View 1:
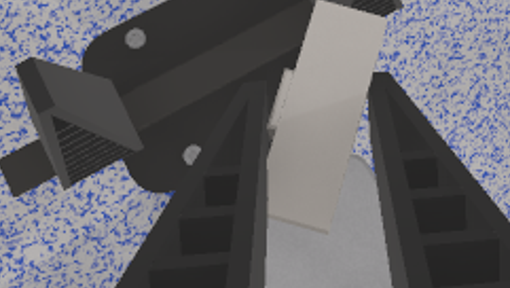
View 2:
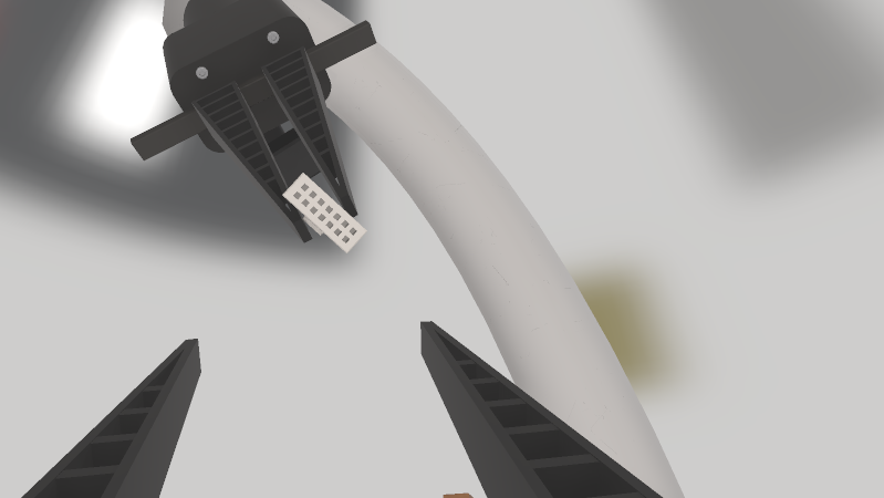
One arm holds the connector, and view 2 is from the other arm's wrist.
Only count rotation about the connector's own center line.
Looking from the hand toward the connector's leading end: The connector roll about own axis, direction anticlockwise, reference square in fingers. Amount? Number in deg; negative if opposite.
-20
